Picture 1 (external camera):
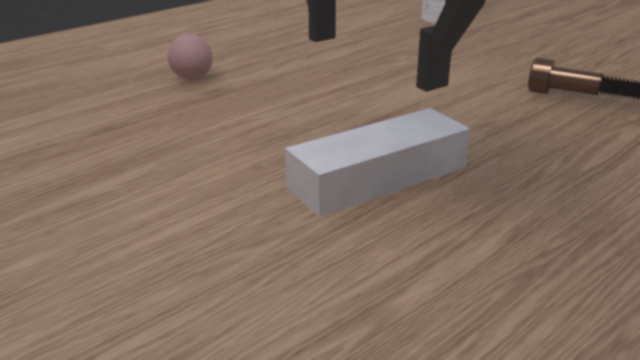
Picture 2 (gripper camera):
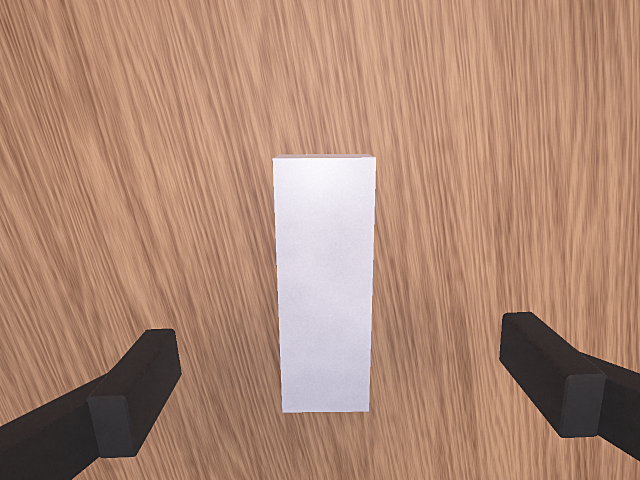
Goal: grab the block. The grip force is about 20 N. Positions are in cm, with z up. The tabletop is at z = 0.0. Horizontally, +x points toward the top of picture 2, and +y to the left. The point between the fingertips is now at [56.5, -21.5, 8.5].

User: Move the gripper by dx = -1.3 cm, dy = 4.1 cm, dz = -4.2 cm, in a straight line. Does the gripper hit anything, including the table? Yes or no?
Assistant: No
